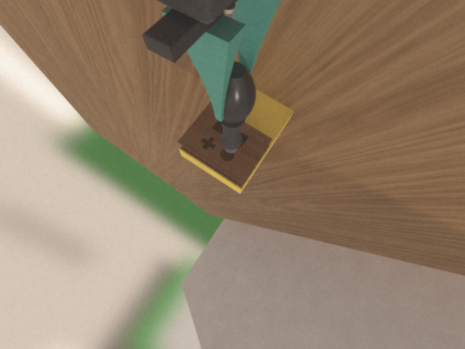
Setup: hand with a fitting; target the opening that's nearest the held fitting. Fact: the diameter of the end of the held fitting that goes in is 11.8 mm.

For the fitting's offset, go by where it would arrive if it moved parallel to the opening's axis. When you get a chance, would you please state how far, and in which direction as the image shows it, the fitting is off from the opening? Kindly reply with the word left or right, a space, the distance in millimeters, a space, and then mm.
right 2.9 mm

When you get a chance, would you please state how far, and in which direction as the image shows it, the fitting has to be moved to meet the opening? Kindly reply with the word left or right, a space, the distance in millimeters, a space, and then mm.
left 2.9 mm

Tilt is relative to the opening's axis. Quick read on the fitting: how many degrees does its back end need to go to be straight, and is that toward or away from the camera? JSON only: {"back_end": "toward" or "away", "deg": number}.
{"back_end": "toward", "deg": 3}

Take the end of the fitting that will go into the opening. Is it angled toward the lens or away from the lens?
Toward the lens

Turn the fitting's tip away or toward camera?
away

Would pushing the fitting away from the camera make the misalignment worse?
Yes

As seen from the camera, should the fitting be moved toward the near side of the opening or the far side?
near

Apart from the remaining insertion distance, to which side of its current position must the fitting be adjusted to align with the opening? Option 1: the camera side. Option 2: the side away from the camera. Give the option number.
1
